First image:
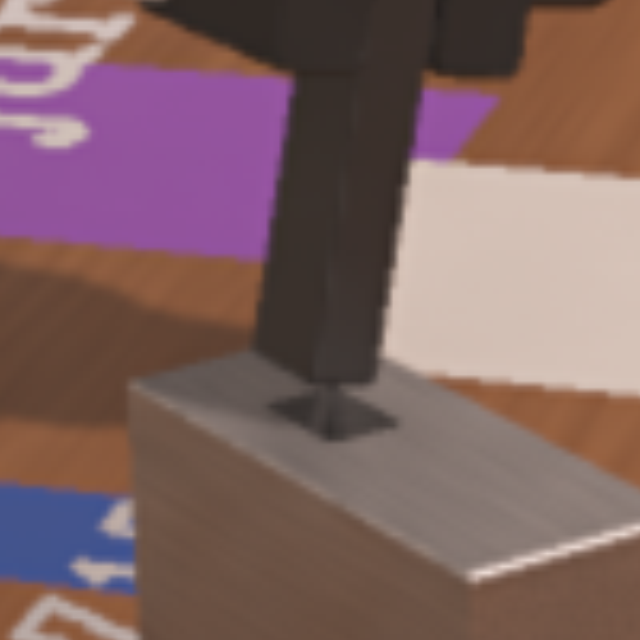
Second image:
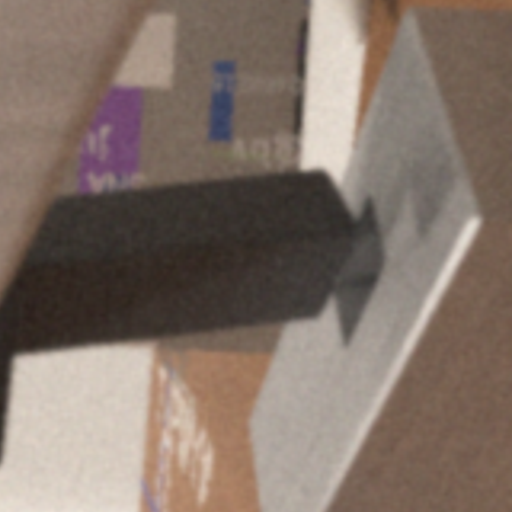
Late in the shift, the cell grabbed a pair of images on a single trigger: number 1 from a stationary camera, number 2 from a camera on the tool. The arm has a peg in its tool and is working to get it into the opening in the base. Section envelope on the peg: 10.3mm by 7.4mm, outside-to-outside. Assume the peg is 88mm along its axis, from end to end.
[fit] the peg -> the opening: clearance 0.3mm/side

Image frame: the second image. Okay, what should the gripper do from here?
Tilt the peg's rear end 9 degrees toward the top of the picture and 10 degrees further from the camera, pivoting on its leading end. Move the peg 2 mm toward the bottom of the picture and 2 mm further from the camera. Then push it straight in.
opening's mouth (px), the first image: (333, 414)
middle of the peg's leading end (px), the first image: (312, 371)
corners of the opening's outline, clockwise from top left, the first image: (261, 405), (335, 385), (406, 424), (331, 444)
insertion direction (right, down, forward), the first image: [0.07, 0.96, 0.26]
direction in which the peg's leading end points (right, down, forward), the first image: [-0.13, 0.98, 0.14]
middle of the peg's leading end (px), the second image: (328, 244)
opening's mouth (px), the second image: (357, 273)
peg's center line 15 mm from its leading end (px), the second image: (145, 265)
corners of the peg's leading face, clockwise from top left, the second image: (332, 175), (361, 230), (325, 309), (299, 255)
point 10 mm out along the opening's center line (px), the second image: (233, 267)
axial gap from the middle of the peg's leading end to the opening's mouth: 3 mm
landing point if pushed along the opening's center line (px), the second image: (368, 245)
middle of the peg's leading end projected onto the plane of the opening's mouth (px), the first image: (313, 404)
